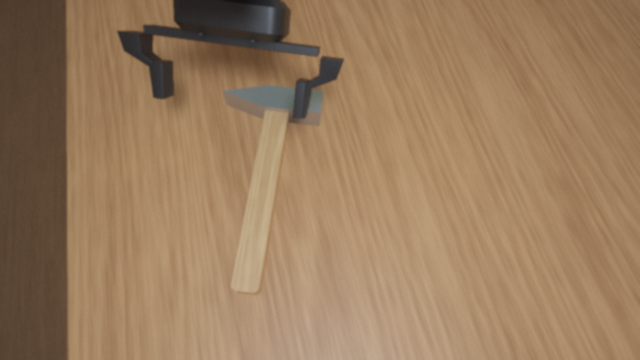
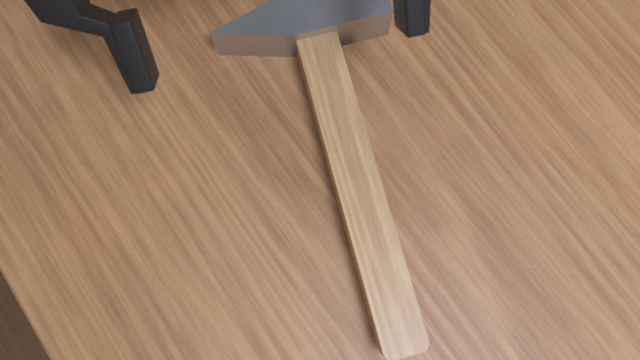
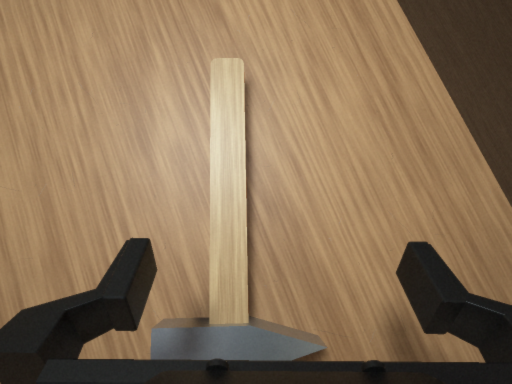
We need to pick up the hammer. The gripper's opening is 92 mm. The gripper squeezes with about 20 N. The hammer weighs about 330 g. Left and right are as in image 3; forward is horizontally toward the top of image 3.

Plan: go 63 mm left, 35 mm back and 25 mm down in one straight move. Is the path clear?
Yes
